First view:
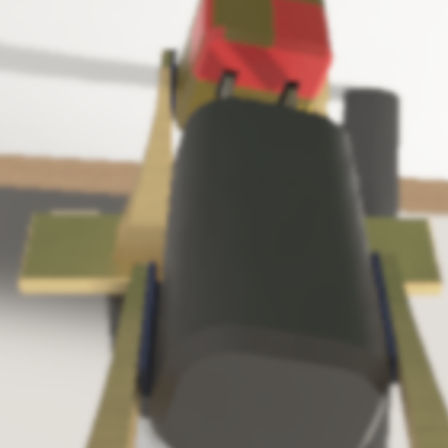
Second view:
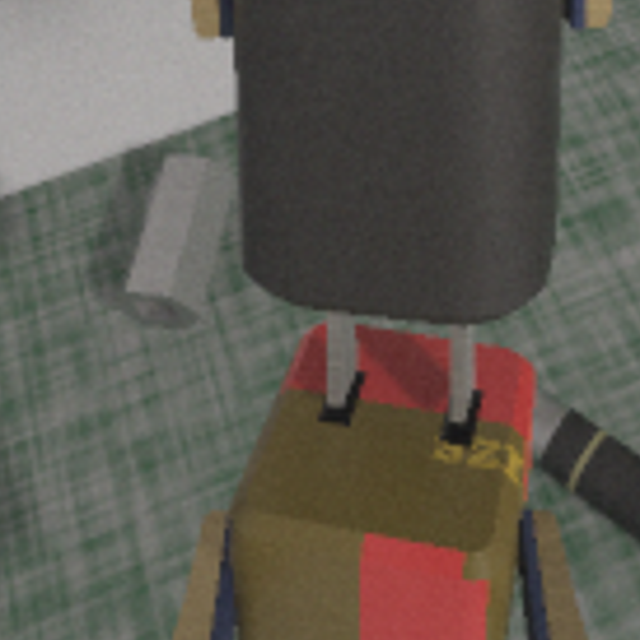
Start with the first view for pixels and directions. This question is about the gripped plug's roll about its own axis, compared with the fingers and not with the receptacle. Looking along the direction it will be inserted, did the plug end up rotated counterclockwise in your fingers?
No

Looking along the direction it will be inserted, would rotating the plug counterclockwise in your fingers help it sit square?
Yes

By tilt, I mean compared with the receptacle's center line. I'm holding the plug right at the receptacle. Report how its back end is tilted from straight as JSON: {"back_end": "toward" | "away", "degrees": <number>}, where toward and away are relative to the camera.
{"back_end": "toward", "degrees": 8}

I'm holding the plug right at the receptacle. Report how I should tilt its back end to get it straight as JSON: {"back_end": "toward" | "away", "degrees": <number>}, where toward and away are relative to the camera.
{"back_end": "away", "degrees": 8}
